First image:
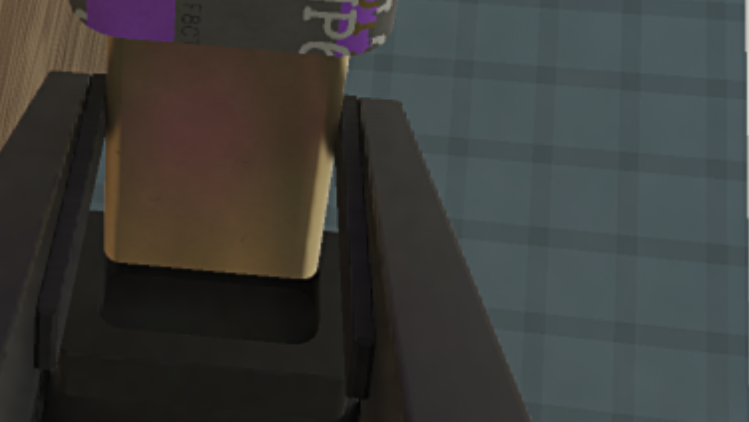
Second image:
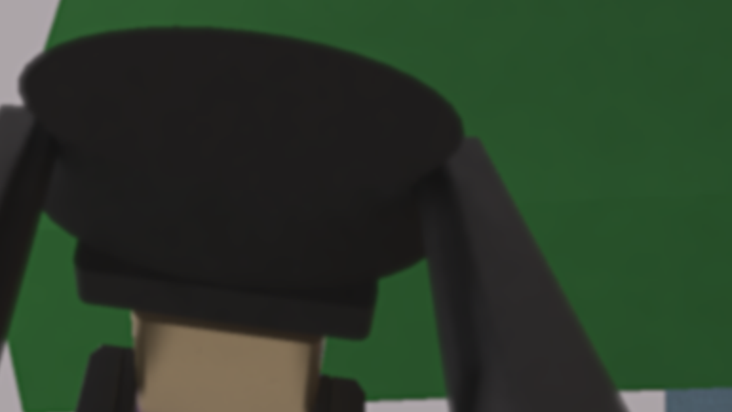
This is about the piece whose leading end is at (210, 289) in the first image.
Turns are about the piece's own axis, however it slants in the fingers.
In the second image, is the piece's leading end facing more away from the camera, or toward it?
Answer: Away
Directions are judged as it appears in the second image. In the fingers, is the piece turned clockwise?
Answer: Yes
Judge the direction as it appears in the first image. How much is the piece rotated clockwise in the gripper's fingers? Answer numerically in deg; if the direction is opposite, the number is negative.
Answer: -4
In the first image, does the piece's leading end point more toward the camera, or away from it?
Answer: Toward
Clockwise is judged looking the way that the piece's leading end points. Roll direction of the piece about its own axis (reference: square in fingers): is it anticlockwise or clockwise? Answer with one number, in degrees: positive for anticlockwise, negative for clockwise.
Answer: -4
